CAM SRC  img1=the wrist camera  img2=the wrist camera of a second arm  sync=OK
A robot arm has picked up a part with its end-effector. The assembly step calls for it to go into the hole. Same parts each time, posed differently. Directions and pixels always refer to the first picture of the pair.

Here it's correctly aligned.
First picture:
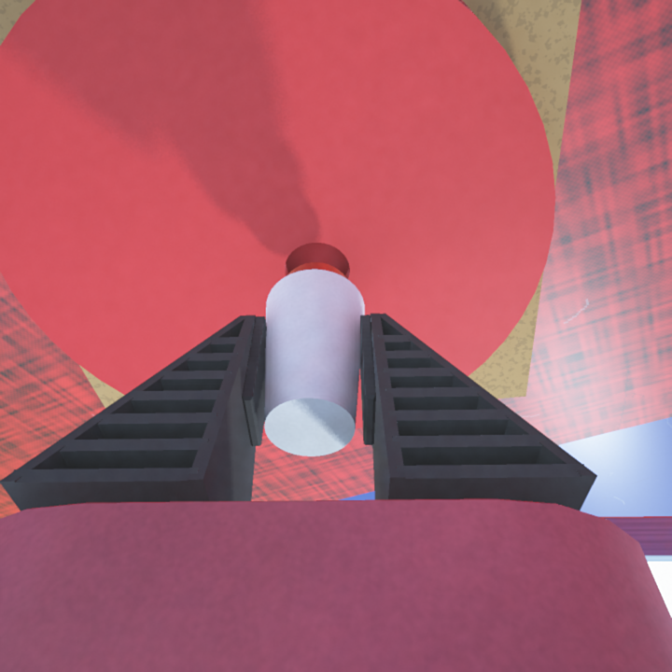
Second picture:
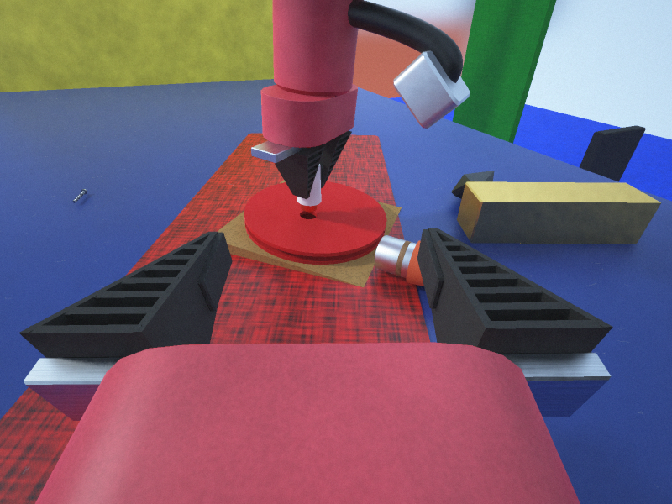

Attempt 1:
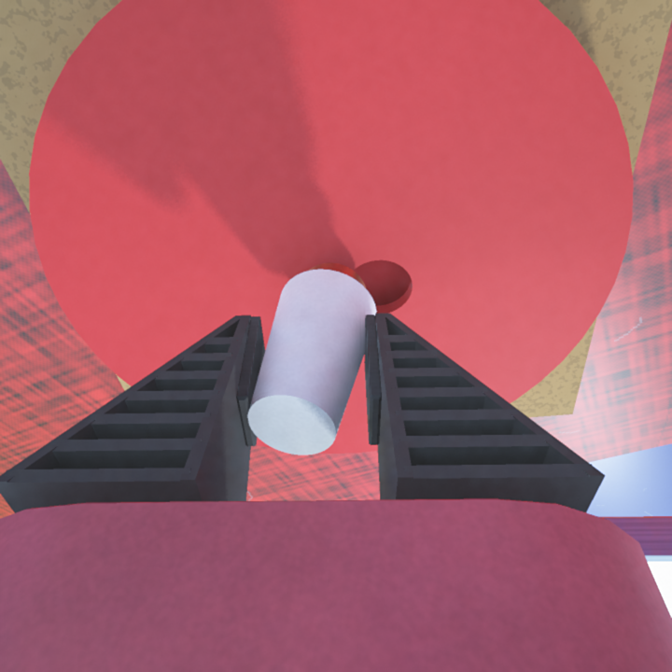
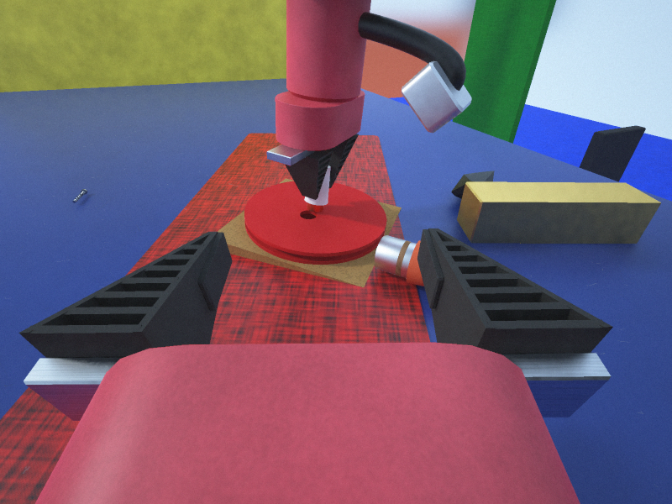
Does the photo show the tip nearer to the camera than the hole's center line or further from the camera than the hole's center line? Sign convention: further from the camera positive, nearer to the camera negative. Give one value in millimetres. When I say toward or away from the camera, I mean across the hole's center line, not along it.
-1.3
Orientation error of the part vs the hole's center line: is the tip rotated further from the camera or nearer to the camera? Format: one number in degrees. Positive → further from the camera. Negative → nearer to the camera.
+1
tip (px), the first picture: [334, 289]
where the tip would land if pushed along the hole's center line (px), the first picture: [334, 285]
